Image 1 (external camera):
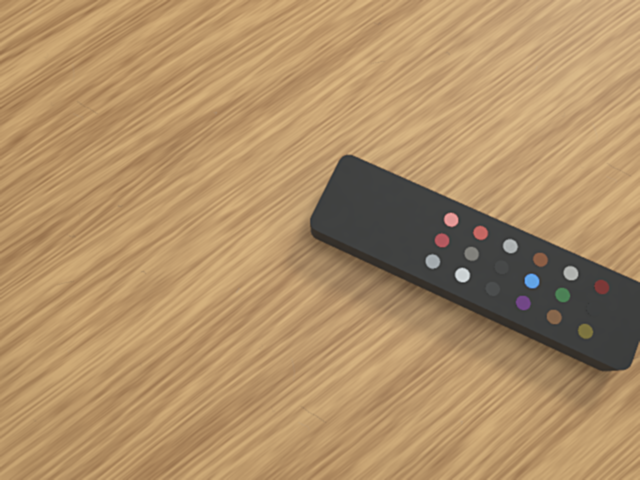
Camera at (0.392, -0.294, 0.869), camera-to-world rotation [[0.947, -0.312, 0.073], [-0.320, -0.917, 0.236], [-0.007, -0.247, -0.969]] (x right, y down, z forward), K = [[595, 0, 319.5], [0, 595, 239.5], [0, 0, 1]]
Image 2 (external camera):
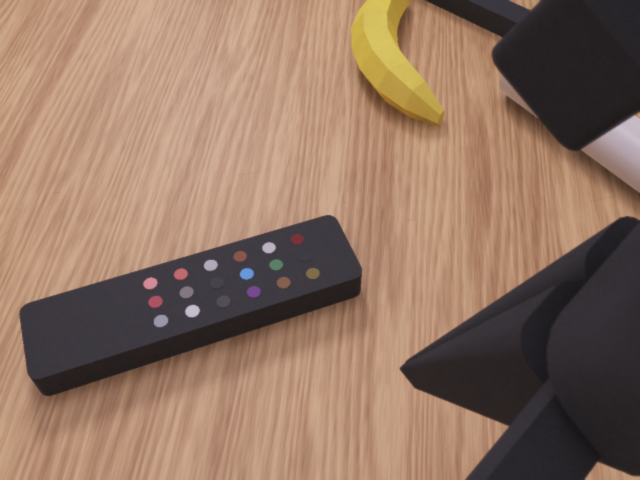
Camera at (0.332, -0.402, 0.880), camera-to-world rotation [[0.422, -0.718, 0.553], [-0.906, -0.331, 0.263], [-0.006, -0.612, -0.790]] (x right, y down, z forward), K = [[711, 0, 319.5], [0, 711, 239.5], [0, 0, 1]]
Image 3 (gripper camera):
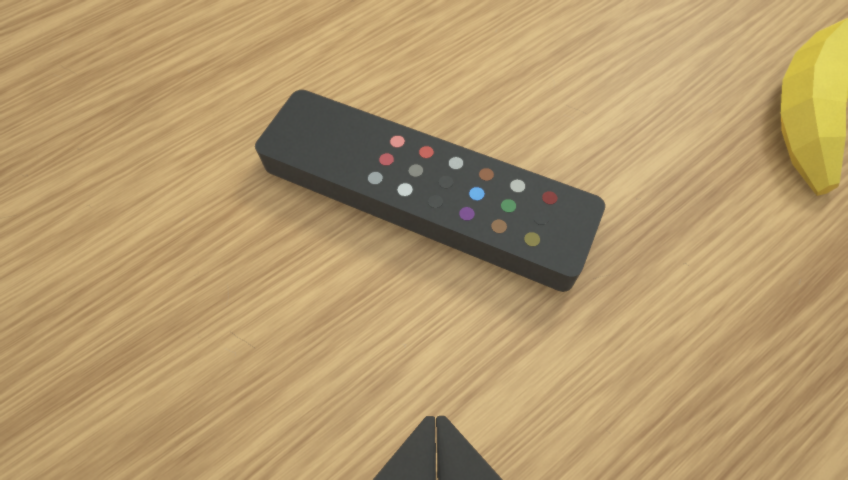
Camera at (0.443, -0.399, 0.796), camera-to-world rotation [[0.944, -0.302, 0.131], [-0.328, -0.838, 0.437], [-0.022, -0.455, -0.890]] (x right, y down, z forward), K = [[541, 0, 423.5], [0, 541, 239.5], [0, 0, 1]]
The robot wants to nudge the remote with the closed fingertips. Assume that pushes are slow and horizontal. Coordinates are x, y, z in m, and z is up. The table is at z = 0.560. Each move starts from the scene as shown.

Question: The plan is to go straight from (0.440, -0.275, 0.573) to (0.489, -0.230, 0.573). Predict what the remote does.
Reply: It slides, and turns clockwise by about 30° (seen from above).

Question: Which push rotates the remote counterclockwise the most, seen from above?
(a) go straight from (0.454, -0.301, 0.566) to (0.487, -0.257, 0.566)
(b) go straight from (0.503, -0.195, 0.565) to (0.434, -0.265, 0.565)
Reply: (b)

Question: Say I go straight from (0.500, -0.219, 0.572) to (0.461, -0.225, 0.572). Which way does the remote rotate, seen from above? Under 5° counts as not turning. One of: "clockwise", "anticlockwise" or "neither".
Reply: anticlockwise

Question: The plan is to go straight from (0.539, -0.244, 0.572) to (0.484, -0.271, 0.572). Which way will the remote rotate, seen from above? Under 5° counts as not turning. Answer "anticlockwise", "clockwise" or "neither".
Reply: clockwise

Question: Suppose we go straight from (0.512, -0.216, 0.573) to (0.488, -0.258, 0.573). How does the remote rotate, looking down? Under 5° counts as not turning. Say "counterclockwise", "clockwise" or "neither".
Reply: neither

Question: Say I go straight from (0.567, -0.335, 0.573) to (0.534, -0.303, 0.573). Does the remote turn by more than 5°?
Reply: No.

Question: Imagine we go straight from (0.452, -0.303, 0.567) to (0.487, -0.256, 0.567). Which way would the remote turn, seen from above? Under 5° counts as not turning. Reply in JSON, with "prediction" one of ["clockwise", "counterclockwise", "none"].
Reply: {"prediction": "none"}

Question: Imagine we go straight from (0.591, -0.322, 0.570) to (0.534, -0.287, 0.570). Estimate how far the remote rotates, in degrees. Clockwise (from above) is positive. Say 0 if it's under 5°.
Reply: 0
